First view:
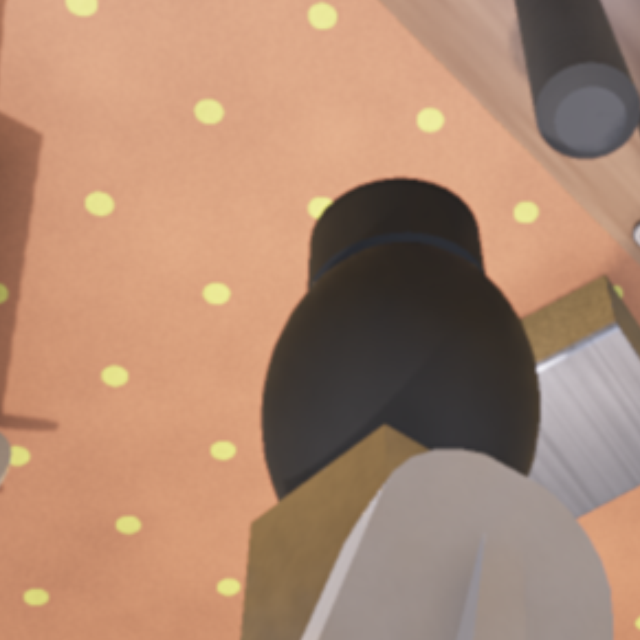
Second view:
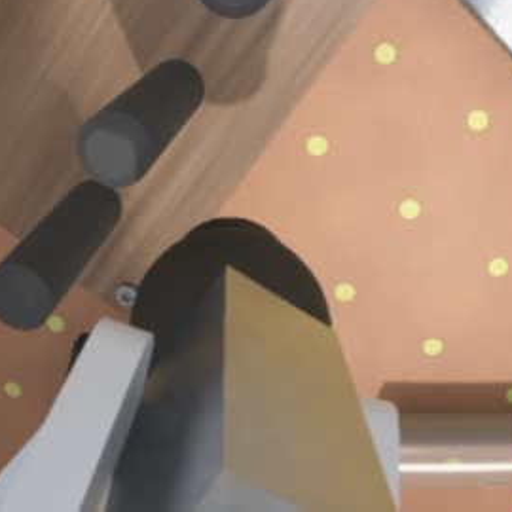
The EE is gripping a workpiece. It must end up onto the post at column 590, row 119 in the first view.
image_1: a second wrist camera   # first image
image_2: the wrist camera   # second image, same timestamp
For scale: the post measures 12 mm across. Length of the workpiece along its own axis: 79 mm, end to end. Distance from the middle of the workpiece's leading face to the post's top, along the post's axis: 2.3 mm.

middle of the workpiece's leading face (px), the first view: (396, 242)
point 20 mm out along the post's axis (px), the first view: (617, 211)
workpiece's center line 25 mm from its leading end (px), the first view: (405, 421)
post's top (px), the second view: (110, 153)
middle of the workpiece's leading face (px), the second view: (230, 275)
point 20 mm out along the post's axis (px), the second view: (69, 194)
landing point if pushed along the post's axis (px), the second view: (232, 269)
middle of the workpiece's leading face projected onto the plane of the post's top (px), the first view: (397, 231)
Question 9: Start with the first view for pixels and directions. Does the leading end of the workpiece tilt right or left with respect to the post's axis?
left
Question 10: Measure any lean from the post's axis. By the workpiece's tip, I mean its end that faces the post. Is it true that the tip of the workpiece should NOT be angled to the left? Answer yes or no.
yes
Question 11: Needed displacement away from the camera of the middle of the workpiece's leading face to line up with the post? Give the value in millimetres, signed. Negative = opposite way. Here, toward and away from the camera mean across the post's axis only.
-12
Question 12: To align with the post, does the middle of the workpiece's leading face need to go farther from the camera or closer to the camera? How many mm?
closer, 12 mm
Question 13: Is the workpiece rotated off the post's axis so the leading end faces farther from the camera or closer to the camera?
closer
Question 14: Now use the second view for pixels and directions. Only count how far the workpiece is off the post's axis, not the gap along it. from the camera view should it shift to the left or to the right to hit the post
to the left
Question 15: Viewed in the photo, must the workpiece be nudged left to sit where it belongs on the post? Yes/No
Yes
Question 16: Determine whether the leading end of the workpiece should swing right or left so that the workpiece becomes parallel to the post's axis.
right
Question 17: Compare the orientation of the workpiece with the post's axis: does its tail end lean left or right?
right
